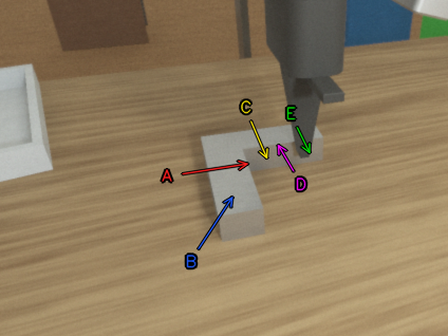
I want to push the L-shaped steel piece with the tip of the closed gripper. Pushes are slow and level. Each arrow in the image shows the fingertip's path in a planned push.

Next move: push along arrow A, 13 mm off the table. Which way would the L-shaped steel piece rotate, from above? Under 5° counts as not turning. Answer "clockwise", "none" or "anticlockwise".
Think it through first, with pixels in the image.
The push goes from [182, 173] to [247, 163].
In the image, it goes mostly right.
The center of mass is at [250, 166].
The push's line passes through the center of mass.
Pushing right, through the center of mass, slides it with almost no turn.
Answer: none
